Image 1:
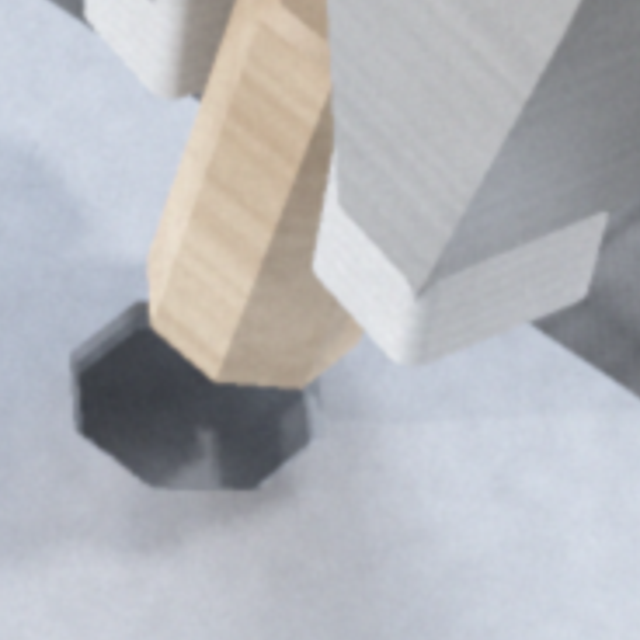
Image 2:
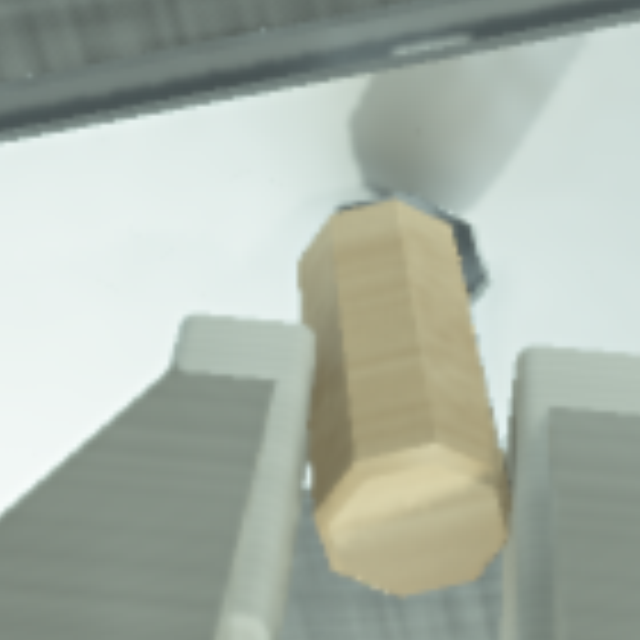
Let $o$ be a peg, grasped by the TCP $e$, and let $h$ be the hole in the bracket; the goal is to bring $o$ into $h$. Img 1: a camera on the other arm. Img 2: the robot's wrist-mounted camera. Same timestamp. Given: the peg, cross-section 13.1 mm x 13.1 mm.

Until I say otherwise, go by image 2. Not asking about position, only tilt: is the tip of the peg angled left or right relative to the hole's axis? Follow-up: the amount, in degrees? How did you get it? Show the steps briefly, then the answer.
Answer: Tip at (379, 262)
30 mm back along its center line: (418, 532)
If it were straight, that would be at (363, 541)
The difference has a component of 54.3 px right
At about 14.9 px/mm, that's 54.3 / 14.9 = 3.6 mm
Its rear end leans asin(3.6 / 30) = 7° that way, so its tip points left
=> left, 7°
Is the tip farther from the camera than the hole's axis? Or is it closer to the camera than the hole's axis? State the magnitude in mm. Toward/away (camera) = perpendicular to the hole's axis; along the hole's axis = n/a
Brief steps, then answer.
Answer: Image 2: tip at (379, 262), hole at (395, 269)
Image 1: tip at (249, 309), hole at (196, 394)
Let g be the gap along the axis, d the offset away from image 2's camera, and s the offset to the right in image 2
s ≈ -1.4 mm
In image 2 it looks -0.5 mm out along the axis: 0.63 g + 0.78 d + 0.01 s = -0.5
In image 1 it looks 5.8 mm out along the axis: 0.67 g - 0.5 d - 0.55 s = 5.8
Solving: g = 4.4 mm, d = -4.2 mm
=> closer, 4.2 mm
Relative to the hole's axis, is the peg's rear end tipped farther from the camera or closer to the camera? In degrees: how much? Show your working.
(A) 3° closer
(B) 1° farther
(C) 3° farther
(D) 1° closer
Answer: If it were straight, the peg would be seen about 38° from end-on
It's seen about 37° from end-on
Its rear end leans 38 - 37 = 1° closer to the camera, so its tip points farther from the camera
=> D
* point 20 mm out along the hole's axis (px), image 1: (241, 170)
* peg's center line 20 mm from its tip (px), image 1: (331, 100)
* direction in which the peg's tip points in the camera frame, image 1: [-0.09, 0.52, 0.85]
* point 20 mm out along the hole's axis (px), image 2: (388, 434)
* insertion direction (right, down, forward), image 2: [0.06, -0.51, 0.86]
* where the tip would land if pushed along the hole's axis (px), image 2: (381, 230)
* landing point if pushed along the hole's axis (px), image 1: (239, 355)
